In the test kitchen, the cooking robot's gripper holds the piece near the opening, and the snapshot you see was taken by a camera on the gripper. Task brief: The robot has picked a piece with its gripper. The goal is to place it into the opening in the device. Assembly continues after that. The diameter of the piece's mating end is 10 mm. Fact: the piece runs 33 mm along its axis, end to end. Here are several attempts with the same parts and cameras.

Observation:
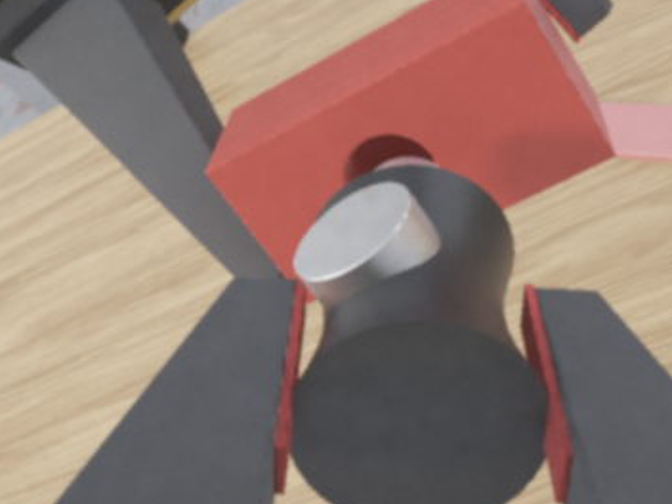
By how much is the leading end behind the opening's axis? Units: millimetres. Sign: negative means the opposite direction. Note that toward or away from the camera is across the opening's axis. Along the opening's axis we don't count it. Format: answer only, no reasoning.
-2.0

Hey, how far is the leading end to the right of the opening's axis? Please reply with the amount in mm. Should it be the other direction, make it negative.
2.0
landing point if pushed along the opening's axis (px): (410, 162)

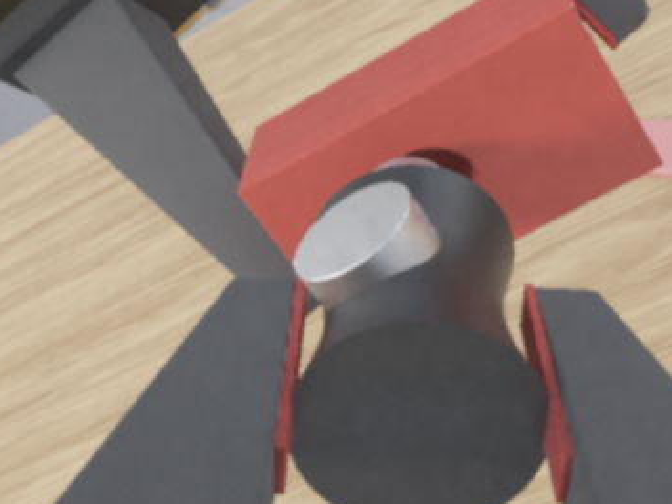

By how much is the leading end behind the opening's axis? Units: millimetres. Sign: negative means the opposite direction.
-1.5

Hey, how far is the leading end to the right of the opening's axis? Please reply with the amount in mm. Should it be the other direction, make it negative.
-2.6
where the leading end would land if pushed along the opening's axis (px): (407, 181)

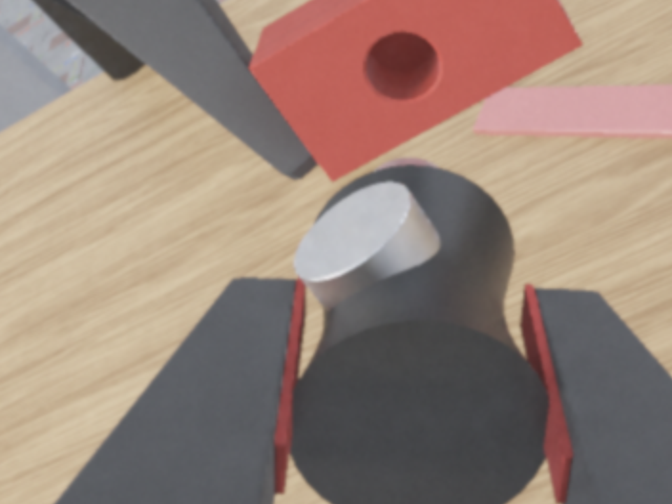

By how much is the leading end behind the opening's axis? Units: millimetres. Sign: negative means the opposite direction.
0.0

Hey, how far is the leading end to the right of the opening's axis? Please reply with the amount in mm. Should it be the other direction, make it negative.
0.0
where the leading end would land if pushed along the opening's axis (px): (402, 67)

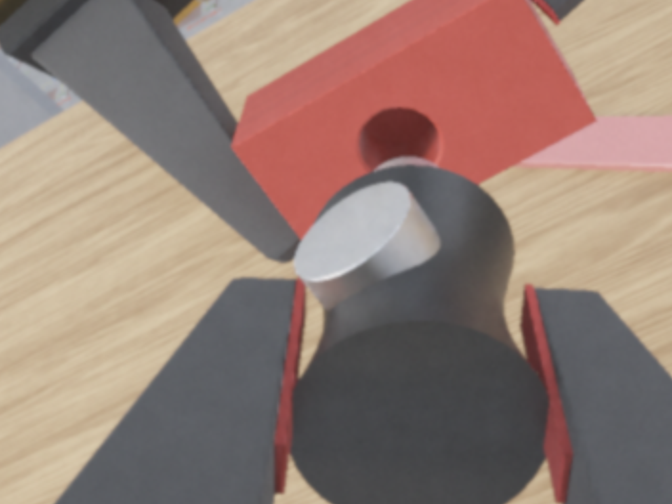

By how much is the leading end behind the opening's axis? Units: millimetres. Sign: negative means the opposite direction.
-4.4

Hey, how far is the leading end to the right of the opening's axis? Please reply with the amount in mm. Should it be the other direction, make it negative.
0.6
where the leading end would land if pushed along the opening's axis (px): (403, 114)
